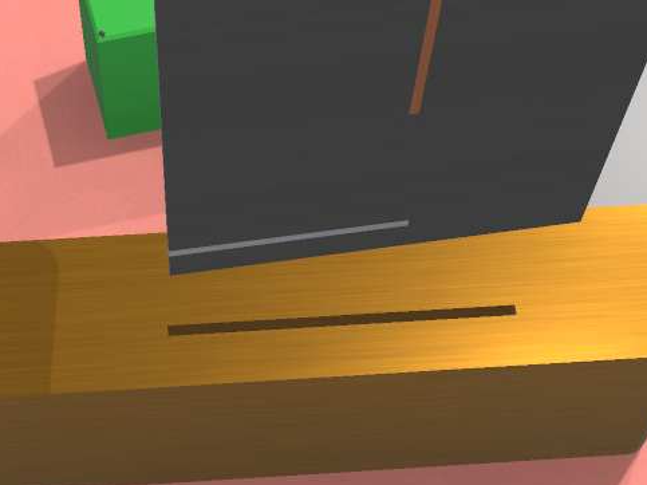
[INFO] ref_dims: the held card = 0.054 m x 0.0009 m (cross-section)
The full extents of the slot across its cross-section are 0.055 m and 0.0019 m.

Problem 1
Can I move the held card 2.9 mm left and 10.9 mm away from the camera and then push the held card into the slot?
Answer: Not yet. Roll the held card 5 degrees clockwise, as seen from its rear end. Then make that move, and slide it straight in.
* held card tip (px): (376, 246)
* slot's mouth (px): (342, 320)
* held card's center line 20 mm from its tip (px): (394, 148)
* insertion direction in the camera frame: [0.00, 0.39, 0.92]
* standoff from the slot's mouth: 37.0 mm
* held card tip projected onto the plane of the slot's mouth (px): (350, 383)
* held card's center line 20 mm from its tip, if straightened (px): (394, 148)
